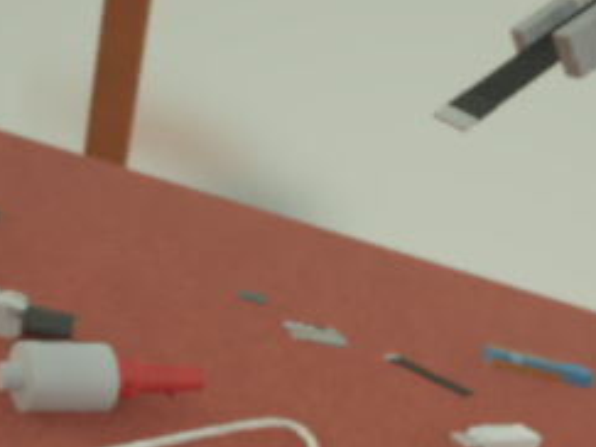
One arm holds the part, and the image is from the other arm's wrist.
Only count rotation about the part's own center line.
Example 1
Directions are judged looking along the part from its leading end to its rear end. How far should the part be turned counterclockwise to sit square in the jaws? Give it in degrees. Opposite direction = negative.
+11.0
